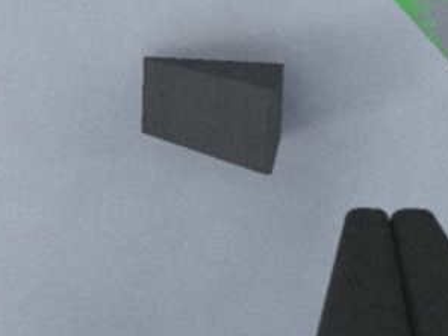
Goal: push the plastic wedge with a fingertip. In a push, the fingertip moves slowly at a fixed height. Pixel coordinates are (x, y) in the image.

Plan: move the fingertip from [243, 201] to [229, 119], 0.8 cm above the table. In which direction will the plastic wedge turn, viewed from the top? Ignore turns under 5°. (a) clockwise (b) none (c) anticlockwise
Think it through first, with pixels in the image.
In the image, it goes mostly up.
The center of mass is at [227, 107].
The push's line passes through the center of mass.
Pushing up, through the center of mass, slides it with almost no turn.
Answer: b
